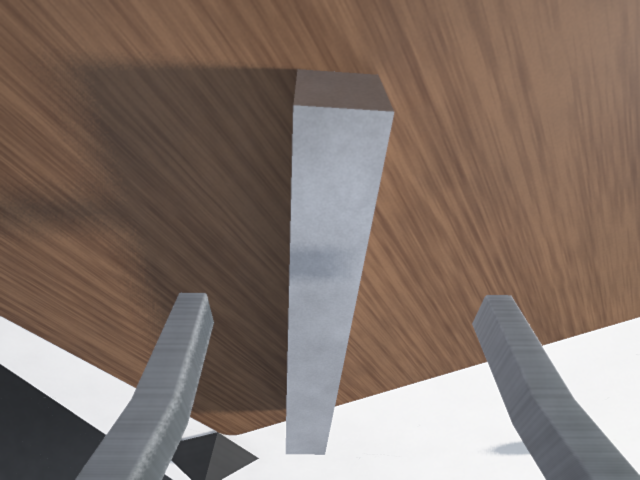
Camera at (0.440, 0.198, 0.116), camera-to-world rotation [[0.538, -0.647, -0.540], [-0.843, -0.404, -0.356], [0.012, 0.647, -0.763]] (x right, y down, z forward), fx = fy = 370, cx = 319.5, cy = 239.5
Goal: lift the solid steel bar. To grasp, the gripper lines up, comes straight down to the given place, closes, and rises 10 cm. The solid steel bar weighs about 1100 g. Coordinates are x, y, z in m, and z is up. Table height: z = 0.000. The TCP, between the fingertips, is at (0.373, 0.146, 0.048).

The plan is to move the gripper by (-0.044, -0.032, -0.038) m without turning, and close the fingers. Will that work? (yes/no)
yes

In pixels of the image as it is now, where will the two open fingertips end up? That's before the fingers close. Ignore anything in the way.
(257, 320) and (424, 321)

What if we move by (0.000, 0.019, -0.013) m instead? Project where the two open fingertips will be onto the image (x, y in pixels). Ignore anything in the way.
(157, 251) and (418, 254)

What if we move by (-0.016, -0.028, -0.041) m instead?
(279, 274) and (461, 276)
